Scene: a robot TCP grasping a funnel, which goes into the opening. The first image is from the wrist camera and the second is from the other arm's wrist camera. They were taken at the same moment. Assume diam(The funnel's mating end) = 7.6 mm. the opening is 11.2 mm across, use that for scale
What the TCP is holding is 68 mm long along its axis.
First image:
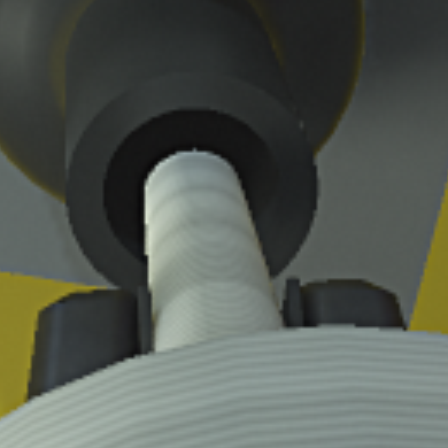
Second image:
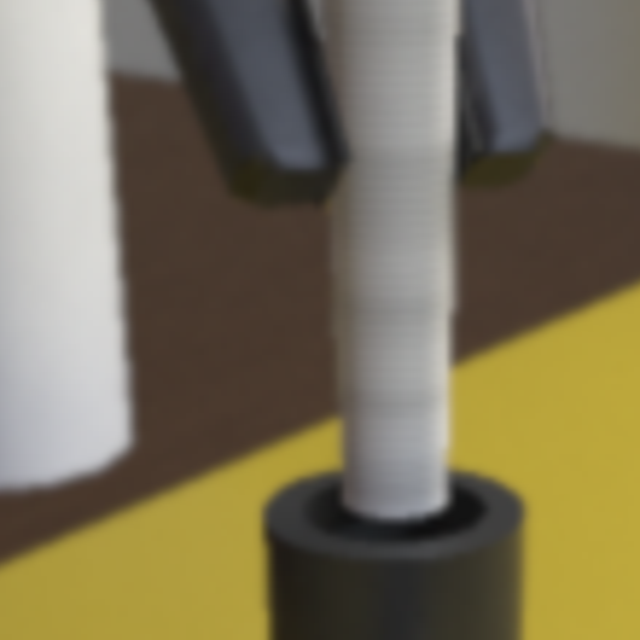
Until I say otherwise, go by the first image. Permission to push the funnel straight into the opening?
Yes. It's lined up and straight, so guide it straight in.
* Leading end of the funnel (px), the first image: (193, 197)
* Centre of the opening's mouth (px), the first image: (192, 193)
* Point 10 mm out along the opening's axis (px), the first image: (203, 254)
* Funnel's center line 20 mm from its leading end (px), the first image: (217, 332)
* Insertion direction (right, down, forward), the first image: [0.01, -0.34, 0.94]
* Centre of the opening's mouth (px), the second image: (394, 508)
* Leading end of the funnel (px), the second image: (394, 498)
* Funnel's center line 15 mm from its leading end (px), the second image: (391, 250)
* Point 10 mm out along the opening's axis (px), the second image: (392, 347)
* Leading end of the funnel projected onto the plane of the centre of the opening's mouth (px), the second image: (394, 508)
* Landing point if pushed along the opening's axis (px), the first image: (192, 193)
